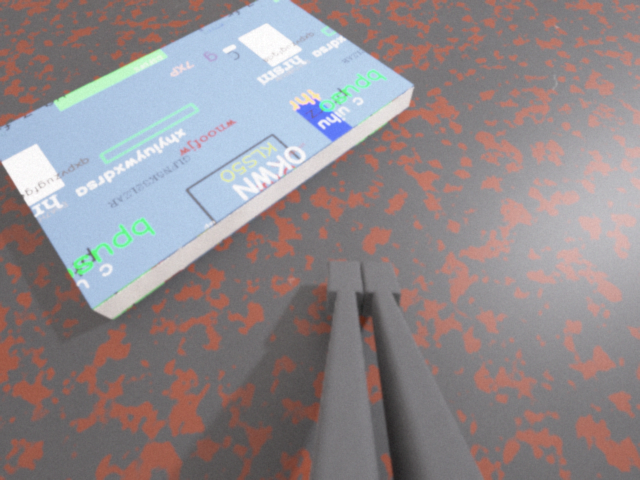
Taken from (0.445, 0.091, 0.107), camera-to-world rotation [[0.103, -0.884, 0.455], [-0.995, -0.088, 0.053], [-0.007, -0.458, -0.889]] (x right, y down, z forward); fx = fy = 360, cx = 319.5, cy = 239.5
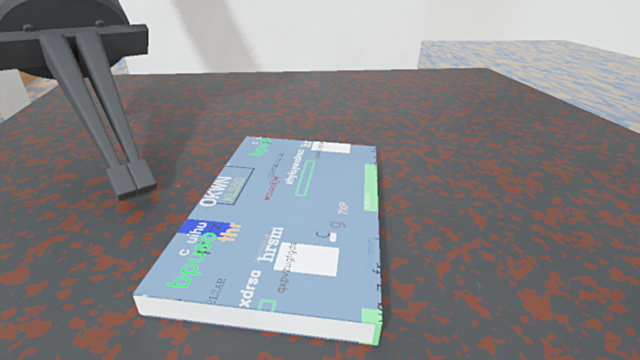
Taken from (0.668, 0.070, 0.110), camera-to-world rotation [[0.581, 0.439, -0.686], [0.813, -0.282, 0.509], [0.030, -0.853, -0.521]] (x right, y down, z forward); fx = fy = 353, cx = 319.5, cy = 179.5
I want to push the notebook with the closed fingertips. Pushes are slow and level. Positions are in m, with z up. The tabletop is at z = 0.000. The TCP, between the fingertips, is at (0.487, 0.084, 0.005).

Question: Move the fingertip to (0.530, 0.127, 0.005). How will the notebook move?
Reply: It slides along with almost no turn.

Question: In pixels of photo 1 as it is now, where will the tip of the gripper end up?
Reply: (248, 154)
